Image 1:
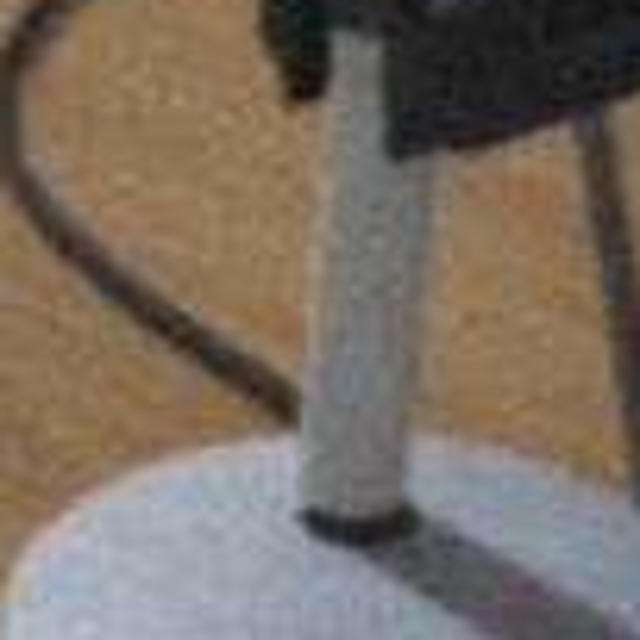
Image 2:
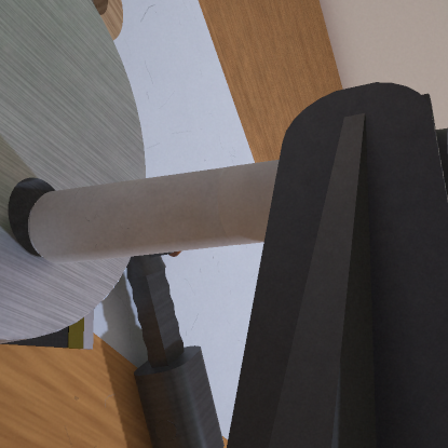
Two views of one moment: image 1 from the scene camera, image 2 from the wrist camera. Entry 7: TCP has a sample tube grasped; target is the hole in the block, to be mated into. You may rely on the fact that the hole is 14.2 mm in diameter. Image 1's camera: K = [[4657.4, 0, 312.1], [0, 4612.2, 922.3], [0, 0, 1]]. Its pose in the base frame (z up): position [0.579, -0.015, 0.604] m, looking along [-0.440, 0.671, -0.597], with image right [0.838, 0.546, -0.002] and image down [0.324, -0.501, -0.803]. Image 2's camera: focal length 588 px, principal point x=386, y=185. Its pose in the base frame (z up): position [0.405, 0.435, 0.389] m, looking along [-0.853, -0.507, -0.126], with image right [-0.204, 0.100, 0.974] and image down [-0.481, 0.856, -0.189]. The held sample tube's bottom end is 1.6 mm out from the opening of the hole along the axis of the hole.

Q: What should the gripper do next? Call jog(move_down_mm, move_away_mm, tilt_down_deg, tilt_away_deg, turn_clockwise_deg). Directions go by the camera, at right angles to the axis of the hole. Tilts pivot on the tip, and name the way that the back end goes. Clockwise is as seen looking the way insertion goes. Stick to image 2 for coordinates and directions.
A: jog(-2.4, -0.9, -4, 4, 0)
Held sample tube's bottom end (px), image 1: x=350, y=495
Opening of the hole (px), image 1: x=358, y=517
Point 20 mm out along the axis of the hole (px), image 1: x=359, y=370
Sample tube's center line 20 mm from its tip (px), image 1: x=364, y=343
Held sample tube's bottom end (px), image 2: x=54, y=227
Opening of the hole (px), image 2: x=39, y=216
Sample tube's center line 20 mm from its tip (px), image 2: x=155, y=215
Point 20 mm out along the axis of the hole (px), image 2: x=144, y=195
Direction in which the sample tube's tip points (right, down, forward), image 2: [-0.97, 0.12, 0.20]
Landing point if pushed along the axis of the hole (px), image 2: x=46, y=229
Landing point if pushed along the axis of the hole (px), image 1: x=350, y=507
